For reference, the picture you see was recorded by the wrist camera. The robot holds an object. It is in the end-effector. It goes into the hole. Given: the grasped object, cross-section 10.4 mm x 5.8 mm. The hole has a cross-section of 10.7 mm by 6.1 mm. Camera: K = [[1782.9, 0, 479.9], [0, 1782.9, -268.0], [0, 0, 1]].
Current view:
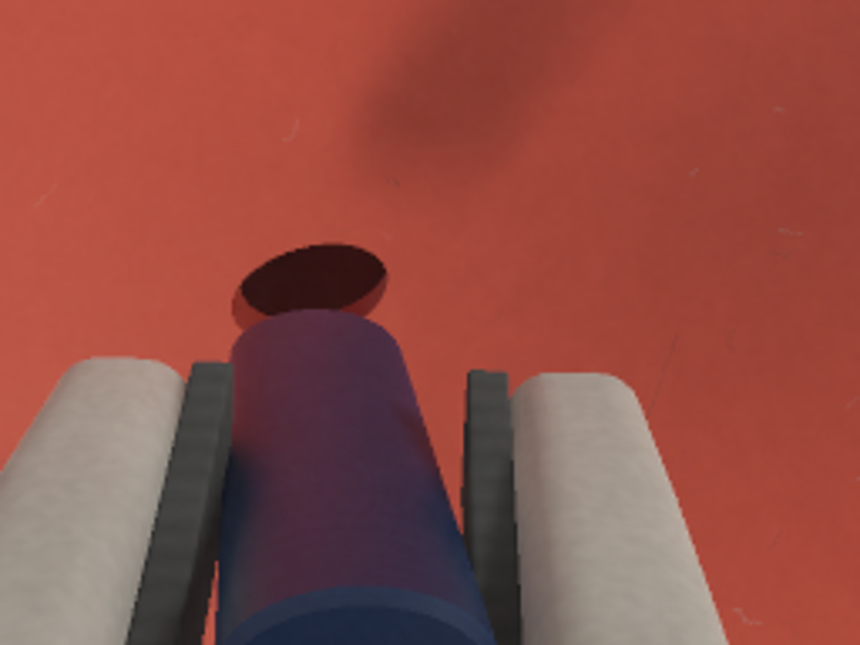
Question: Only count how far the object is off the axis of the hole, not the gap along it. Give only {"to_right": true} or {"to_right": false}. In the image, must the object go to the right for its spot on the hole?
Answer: {"to_right": false}
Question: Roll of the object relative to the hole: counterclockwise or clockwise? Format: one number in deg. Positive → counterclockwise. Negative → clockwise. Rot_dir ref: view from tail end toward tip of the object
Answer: -17
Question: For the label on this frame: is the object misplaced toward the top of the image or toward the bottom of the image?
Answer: Bottom
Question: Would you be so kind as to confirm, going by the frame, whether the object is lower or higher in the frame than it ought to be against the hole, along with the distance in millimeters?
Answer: Lower, 1 mm
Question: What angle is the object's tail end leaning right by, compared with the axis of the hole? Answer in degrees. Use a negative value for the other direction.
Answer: 5
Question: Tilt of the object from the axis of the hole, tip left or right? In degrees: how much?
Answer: 5 degrees left
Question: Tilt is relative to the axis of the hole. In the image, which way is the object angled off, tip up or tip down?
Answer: Tip down
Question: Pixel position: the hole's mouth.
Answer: (309, 293)
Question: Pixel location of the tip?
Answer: (315, 356)
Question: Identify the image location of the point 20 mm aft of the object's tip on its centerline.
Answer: (329, 459)
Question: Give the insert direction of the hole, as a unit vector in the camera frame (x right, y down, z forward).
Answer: [-0.03, 0.06, 1.00]
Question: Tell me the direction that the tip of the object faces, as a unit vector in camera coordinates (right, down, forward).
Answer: [-0.13, 0.09, 0.99]
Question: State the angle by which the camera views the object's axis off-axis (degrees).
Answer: 14
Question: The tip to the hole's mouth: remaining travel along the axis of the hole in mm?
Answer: Hard to tell when looking along the axis: roughly 0 to 13 mm. A side view would help.
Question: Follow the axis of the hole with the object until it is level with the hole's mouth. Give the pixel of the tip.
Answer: (326, 307)
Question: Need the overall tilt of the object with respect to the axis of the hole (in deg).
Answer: 6
